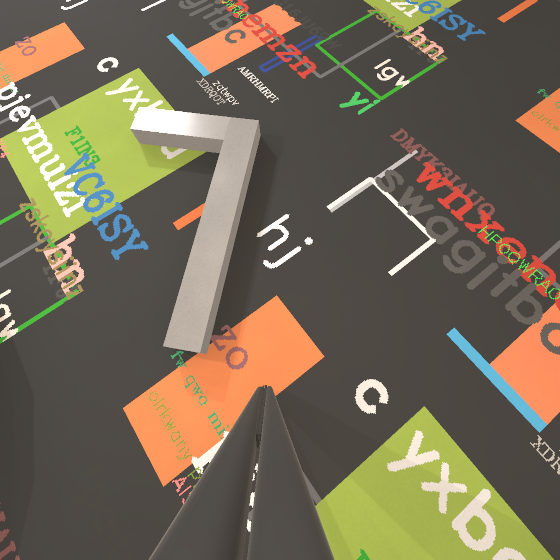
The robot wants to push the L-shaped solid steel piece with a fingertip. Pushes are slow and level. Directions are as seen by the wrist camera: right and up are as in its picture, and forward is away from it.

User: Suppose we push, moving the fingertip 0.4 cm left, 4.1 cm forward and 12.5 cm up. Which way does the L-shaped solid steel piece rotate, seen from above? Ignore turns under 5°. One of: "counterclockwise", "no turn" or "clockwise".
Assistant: no turn
